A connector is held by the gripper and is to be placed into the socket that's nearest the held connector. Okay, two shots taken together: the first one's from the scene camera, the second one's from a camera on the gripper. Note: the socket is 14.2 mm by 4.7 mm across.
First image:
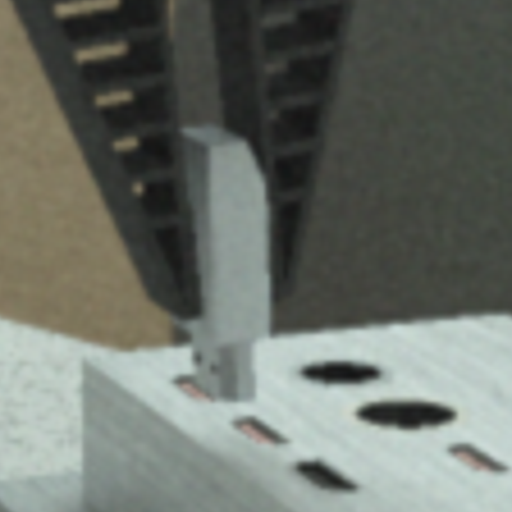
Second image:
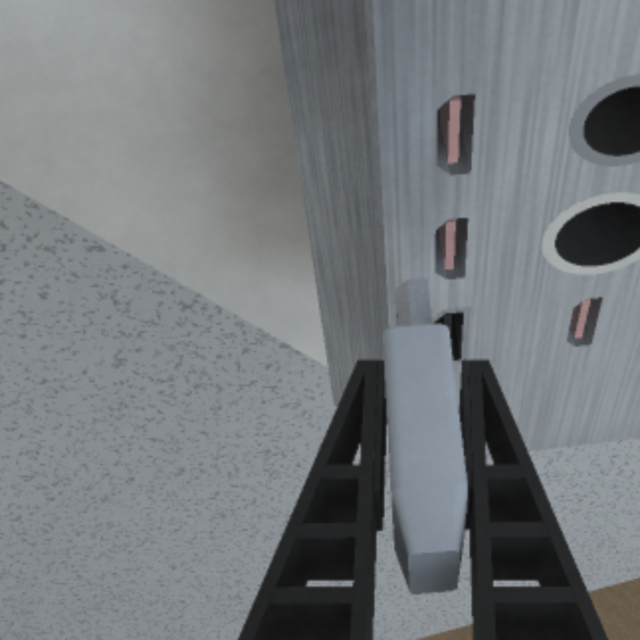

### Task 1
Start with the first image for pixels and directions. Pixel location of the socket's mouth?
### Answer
(257, 431)

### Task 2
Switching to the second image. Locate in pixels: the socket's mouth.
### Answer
(450, 250)

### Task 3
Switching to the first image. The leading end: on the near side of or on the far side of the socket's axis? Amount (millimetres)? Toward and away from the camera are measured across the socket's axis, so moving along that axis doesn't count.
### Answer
5 mm to the near side

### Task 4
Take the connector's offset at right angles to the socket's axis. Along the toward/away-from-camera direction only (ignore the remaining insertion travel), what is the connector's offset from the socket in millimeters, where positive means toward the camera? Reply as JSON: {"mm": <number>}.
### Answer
{"mm": 5}

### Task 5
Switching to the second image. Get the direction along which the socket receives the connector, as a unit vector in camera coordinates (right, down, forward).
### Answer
[-0.13, -0.70, 0.70]

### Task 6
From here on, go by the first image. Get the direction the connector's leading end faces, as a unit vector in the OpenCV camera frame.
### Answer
[0.00, 0.97, 0.25]

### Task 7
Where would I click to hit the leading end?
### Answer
(221, 390)

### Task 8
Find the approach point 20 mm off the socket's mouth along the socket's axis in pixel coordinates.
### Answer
(260, 296)

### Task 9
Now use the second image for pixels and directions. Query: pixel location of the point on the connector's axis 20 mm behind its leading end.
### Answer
(422, 436)

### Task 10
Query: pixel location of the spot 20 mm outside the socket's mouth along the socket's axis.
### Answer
(472, 368)

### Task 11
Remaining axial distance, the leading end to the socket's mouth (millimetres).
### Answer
8 mm

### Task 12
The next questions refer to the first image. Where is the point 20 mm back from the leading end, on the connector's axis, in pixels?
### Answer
(216, 253)

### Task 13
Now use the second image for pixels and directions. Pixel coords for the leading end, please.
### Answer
(411, 307)

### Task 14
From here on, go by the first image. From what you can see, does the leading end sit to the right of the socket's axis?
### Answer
no

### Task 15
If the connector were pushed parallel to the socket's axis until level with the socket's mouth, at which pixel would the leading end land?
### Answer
(221, 441)

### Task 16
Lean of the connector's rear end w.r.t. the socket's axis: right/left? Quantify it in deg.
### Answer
3° left

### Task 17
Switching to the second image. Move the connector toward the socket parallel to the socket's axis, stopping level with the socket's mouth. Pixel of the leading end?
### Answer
(405, 266)
